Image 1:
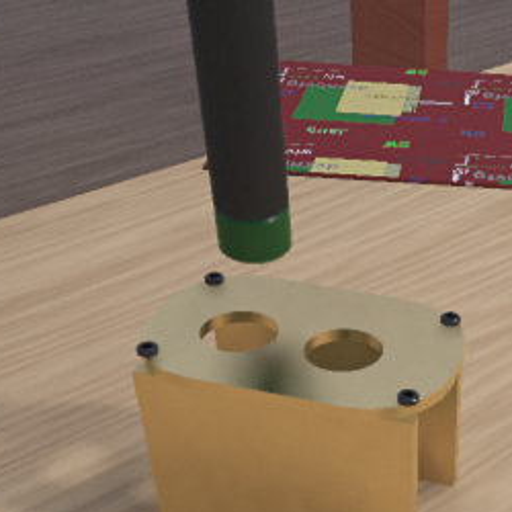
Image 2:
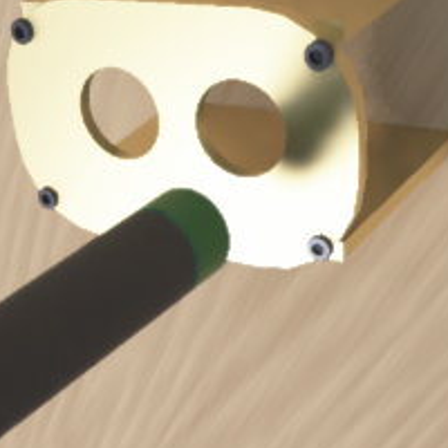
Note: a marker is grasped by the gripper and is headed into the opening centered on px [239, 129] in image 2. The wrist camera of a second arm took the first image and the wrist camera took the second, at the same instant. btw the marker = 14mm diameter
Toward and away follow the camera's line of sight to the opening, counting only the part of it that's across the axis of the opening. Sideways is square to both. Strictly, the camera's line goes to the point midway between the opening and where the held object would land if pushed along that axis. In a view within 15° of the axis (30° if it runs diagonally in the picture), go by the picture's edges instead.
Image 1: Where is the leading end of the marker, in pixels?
(256, 248)

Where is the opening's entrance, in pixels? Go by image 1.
(239, 331)

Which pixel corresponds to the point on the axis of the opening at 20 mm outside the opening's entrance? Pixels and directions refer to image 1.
(227, 236)

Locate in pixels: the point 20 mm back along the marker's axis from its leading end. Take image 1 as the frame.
(245, 149)

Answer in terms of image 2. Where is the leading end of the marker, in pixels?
(193, 229)

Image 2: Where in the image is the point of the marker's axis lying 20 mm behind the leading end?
(111, 288)

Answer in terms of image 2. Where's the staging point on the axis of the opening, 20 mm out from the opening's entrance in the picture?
(164, 188)

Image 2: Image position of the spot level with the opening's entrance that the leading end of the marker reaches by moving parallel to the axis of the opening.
(239, 191)

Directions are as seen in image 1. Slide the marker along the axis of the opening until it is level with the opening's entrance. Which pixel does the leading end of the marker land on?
(262, 307)

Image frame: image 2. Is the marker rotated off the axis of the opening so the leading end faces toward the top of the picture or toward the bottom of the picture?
Down

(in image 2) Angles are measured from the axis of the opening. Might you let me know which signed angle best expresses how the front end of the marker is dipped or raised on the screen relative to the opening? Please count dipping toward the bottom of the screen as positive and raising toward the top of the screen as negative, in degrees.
+3°

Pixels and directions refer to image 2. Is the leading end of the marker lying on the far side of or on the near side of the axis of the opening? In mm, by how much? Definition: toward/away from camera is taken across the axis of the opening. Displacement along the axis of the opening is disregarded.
7 mm to the far side

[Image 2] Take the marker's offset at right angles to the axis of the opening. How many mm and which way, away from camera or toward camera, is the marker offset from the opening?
7 mm away from the camera.

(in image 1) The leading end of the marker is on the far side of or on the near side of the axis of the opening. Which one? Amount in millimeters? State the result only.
9 mm to the far side
